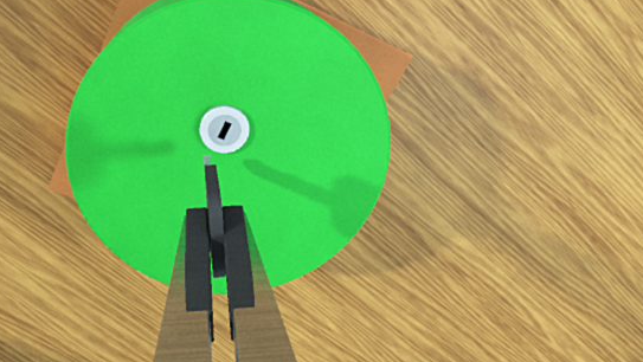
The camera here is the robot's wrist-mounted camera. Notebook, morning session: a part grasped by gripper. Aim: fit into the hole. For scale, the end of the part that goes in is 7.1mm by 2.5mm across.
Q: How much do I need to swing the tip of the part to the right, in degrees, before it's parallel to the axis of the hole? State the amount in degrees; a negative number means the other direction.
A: 1.9

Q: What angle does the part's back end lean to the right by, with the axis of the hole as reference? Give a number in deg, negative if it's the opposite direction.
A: 1.9

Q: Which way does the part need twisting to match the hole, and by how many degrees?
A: Clockwise, 27.4°

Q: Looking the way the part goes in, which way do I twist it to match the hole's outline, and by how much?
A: Clockwise, 27.4°

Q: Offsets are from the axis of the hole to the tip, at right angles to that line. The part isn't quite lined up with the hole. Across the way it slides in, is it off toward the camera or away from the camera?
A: away

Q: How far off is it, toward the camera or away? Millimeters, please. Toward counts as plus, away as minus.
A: -6 mm

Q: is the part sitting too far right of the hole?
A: no

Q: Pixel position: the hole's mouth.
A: (224,130)

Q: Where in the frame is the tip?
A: (206,158)

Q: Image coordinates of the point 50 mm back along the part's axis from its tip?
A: (215,230)

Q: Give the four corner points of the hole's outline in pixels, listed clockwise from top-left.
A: (225,120), (232,123), (223,140), (217,137)

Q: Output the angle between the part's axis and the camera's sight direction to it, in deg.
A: 24.0°

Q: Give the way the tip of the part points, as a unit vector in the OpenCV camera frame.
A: [-0.08, -0.37, 0.93]

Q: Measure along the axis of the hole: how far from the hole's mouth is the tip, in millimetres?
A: 11 mm

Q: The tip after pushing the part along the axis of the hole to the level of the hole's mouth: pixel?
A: (206,147)
